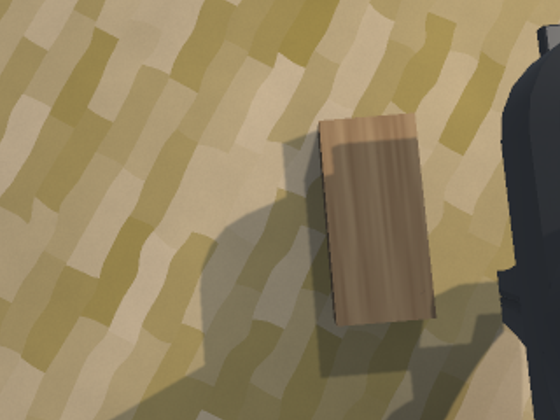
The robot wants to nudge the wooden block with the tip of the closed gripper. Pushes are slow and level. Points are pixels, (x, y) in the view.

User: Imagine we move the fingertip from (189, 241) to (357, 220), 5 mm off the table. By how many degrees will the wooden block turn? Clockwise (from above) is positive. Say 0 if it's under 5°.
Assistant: 0
